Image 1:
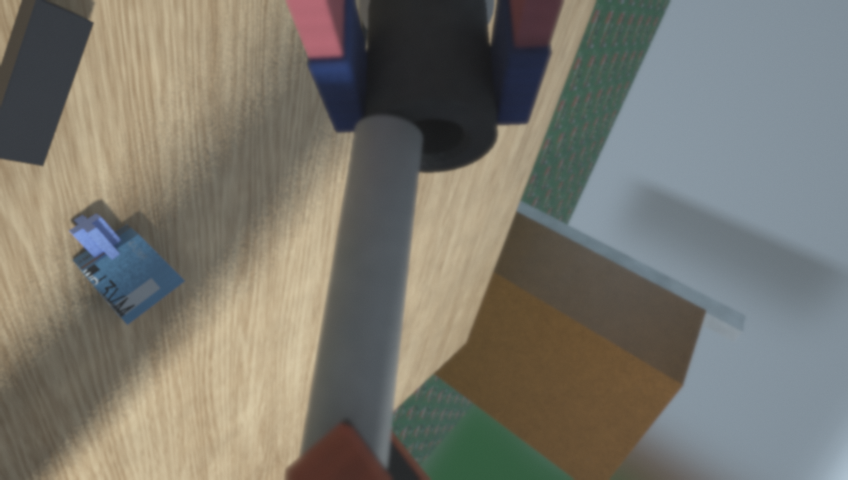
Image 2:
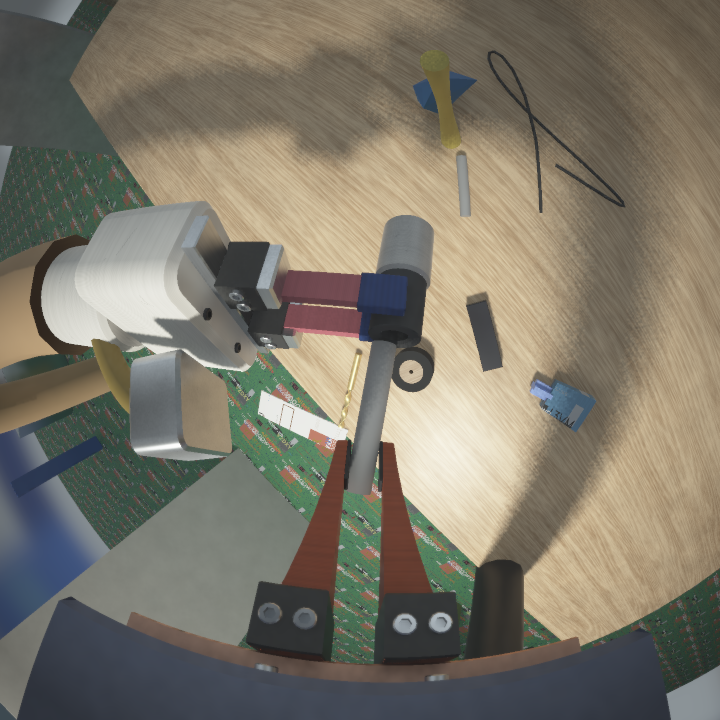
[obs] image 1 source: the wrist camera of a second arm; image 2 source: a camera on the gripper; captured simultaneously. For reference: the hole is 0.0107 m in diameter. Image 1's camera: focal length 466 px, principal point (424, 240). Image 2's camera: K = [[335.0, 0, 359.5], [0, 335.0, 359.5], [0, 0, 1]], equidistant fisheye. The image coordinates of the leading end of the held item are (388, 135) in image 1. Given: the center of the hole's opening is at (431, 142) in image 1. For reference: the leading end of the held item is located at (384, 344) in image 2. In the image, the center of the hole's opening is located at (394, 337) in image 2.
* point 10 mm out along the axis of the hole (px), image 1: (433, 198)
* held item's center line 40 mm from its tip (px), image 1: (350, 412)
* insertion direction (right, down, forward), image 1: [-0.02, -0.94, 0.35]
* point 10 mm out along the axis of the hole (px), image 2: (390, 360)
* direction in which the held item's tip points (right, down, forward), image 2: [0.18, -0.96, 0.22]
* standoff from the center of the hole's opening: 0.9 mm
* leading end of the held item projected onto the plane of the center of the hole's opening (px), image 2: (384, 342)
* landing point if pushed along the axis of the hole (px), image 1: (388, 130)
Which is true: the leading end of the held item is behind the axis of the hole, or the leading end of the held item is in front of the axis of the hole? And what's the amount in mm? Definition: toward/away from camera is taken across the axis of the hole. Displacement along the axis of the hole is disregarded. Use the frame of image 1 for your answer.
in front, 3.4 mm
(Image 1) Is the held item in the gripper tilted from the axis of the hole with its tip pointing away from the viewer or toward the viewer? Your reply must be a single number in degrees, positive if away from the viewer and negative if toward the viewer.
0
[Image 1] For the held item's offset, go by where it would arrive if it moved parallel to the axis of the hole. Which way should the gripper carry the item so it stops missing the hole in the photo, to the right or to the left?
It should carry it to the right.
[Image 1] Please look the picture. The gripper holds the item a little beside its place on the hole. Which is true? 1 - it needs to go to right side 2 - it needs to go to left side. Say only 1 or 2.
1
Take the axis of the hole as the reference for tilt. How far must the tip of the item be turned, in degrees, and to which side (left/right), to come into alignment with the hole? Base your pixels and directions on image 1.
7 degrees, left
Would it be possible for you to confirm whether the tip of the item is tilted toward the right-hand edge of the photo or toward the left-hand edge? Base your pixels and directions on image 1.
It is tilted toward the right-hand edge.
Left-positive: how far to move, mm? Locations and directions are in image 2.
-3.7 mm
